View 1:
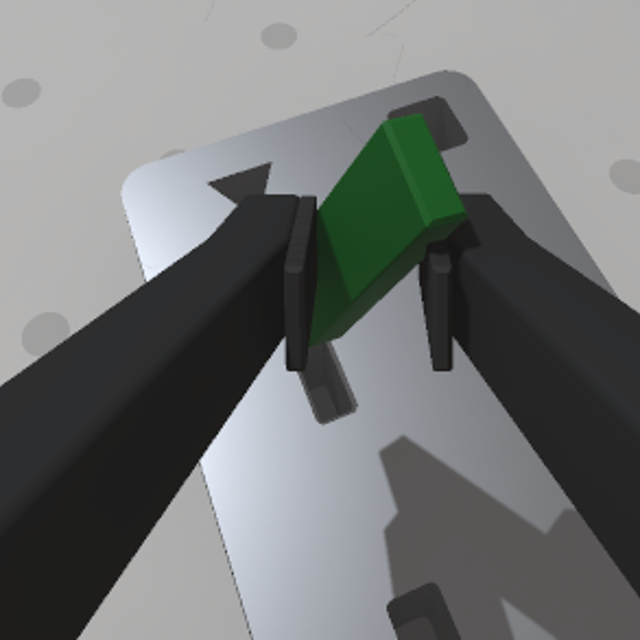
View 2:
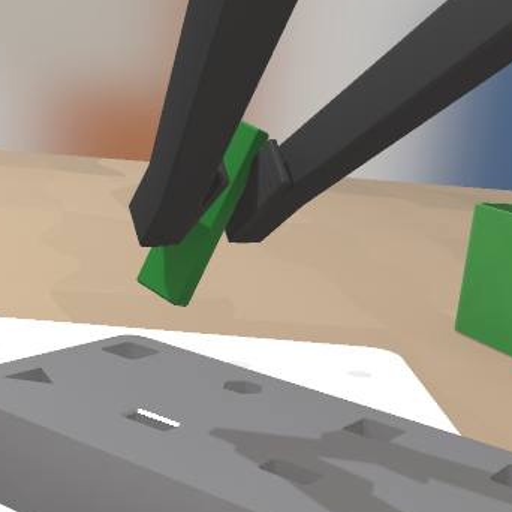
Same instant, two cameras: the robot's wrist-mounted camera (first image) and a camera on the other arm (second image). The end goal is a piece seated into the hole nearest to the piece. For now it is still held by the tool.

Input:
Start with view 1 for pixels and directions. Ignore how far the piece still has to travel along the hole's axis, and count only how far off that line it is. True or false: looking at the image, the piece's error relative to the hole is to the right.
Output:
False
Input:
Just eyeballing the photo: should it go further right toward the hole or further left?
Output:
It should go further right.
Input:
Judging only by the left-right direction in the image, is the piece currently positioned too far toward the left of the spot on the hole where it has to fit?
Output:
Yes
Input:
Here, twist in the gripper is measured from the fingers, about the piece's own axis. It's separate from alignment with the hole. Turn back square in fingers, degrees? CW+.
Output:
+22°
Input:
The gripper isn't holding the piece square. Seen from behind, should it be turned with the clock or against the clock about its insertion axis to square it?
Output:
It should be turned with the clock.
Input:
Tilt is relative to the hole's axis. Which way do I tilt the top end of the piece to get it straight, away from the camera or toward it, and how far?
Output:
Away from the camera, 9 degrees
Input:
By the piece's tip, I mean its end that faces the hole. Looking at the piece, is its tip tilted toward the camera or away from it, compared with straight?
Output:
away
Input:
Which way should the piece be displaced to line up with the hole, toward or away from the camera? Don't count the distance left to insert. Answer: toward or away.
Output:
away
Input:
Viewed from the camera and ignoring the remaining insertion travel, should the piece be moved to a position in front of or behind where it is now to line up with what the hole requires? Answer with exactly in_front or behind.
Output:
behind
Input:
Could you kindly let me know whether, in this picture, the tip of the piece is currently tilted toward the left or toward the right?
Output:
The tip is tilted toward the left.
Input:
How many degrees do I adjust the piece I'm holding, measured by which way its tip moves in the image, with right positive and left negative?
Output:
18°
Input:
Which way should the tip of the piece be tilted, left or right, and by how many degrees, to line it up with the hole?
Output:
Right, 18 degrees
